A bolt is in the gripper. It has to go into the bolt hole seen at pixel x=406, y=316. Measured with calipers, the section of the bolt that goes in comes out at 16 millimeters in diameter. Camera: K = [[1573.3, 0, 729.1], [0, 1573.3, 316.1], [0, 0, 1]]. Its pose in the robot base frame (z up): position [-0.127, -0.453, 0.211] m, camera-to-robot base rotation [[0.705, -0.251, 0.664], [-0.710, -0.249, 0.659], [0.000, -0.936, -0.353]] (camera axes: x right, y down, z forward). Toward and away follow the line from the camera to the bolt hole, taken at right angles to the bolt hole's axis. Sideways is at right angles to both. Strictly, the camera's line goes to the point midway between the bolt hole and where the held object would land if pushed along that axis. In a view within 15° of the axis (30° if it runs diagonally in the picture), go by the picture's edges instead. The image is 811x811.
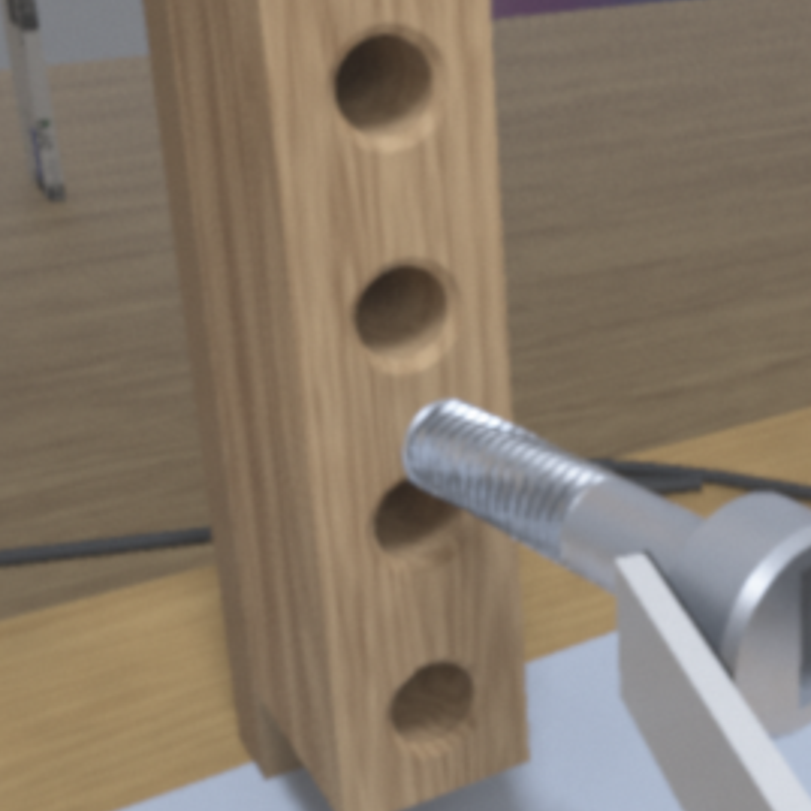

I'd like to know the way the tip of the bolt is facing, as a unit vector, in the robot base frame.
[0.02, 1.00, -0.01]
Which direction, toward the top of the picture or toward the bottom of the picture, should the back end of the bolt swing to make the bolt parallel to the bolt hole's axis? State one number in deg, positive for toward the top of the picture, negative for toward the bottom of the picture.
-8
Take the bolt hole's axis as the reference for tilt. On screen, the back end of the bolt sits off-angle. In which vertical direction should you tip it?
Down
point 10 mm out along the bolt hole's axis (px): (430, 334)
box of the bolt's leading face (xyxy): [402, 401, 475, 483]
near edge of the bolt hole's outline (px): (372, 287)
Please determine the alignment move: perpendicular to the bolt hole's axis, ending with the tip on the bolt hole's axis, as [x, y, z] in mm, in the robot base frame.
[-0.5, 0.1, 19.7]
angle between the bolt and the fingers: 24°
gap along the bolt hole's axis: 9.4 mm
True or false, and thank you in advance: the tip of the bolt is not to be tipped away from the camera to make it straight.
False
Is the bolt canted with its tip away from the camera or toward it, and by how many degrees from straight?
Tip toward the camera, 7°
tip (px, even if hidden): (440, 442)
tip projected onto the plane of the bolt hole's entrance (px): (418, 422)
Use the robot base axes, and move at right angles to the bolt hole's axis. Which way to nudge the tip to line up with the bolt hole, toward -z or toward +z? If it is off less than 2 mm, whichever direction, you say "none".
+z
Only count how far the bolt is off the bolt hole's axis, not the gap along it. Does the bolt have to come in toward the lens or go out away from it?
in
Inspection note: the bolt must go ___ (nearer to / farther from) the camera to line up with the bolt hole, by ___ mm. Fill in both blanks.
Nearer to, 15.1 mm
